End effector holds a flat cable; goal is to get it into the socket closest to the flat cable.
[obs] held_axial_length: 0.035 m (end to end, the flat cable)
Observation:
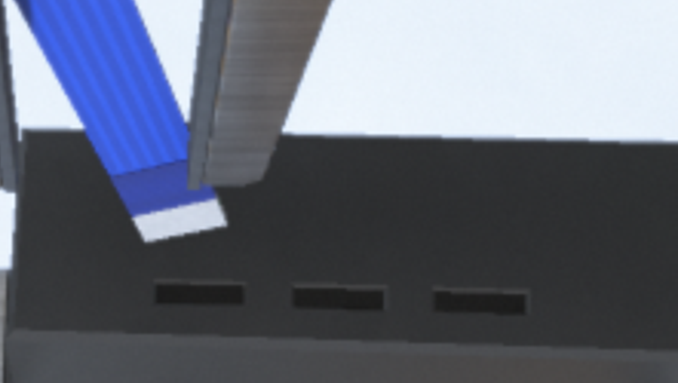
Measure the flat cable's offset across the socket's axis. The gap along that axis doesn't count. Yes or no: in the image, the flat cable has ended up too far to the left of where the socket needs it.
Yes
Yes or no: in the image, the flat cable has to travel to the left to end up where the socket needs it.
No
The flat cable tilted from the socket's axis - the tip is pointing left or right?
Right
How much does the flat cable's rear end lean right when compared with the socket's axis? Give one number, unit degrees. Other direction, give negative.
-20
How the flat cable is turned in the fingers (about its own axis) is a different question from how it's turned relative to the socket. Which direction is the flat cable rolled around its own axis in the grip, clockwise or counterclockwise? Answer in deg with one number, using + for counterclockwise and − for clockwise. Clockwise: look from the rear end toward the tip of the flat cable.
0
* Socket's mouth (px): (199, 292)
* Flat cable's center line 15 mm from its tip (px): (135, 126)
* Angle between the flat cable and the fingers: 20°
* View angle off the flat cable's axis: 35°
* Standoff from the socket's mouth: 11.5 mm
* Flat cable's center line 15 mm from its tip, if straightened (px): (200, 125)
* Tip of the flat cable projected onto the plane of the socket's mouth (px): (176, 291)
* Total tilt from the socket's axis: 20°
